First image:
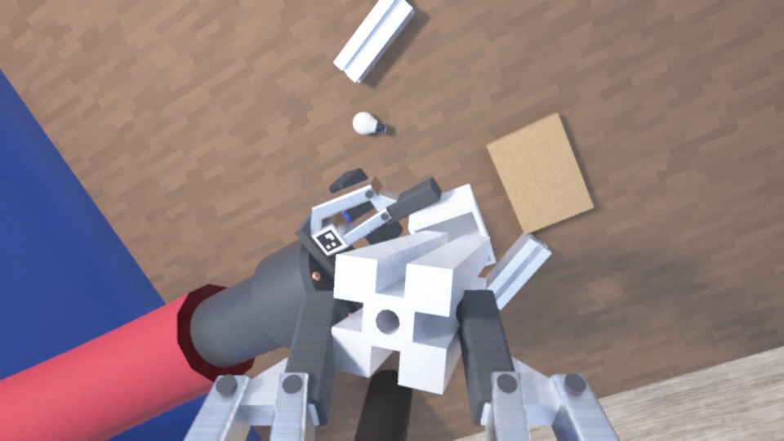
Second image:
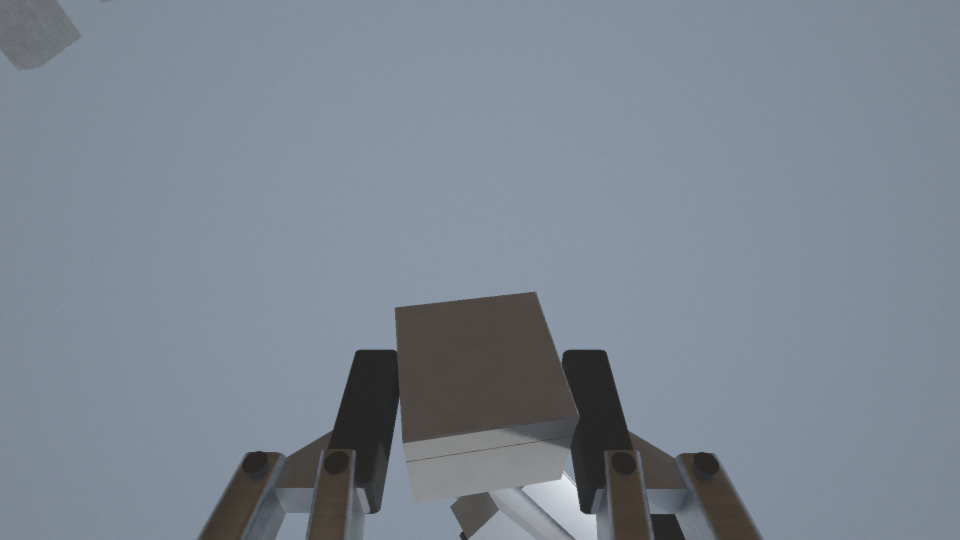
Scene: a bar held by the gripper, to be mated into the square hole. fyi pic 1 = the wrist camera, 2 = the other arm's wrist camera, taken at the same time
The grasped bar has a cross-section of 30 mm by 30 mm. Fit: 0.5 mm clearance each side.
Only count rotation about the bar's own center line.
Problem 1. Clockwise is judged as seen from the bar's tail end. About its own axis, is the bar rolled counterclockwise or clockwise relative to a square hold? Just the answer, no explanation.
Clockwise

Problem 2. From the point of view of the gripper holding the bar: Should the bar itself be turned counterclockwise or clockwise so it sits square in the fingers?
Counterclockwise

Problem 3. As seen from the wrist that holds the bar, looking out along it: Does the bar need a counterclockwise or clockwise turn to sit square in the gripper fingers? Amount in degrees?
5° counterclockwise

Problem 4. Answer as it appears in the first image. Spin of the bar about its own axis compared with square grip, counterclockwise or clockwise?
Clockwise

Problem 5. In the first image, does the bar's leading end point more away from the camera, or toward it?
Away
